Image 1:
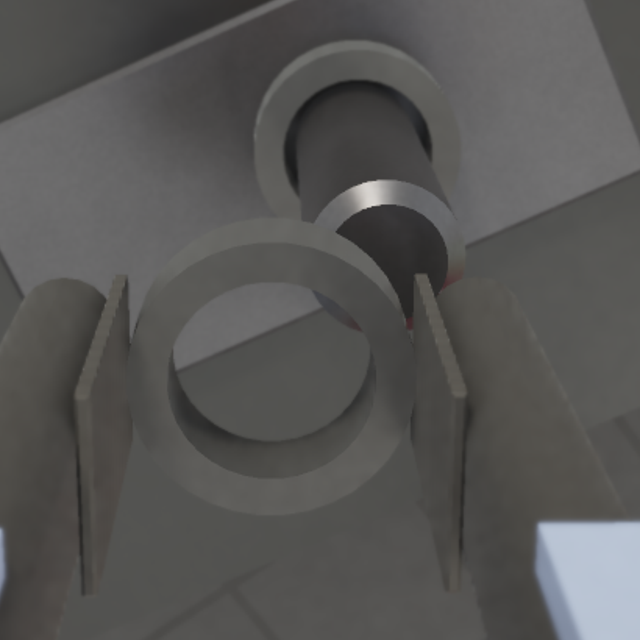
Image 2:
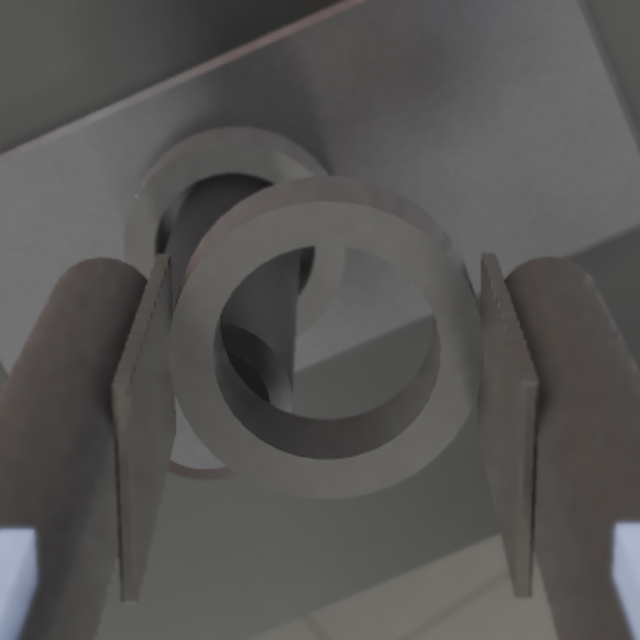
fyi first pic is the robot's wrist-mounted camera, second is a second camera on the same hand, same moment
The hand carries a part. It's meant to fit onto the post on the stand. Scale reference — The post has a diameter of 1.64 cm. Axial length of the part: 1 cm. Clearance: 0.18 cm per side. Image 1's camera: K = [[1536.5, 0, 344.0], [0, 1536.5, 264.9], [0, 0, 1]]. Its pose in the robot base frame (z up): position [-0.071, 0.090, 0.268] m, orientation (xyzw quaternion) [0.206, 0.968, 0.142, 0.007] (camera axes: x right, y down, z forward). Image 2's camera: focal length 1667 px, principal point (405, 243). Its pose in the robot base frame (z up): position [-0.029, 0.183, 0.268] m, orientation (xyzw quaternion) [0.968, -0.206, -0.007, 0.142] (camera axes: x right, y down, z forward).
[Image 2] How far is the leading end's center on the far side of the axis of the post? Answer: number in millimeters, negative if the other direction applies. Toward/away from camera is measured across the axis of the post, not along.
-10.1

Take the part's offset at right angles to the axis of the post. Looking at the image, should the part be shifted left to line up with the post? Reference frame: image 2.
Yes
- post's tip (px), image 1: (386, 264)
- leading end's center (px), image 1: (271, 349)
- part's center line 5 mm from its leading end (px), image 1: (271, 366)
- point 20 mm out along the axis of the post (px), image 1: (403, 327)
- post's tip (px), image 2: (205, 409)
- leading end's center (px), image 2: (327, 319)
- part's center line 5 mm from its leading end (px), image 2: (327, 337)
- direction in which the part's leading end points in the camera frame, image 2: [-0.05, -0.28, 0.96]
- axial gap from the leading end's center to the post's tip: 0.1 mm
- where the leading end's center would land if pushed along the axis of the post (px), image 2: (327, 318)
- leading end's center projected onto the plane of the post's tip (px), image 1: (271, 348)

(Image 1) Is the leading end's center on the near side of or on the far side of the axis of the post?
far side

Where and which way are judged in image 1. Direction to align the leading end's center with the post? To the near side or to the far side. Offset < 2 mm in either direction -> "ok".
near side
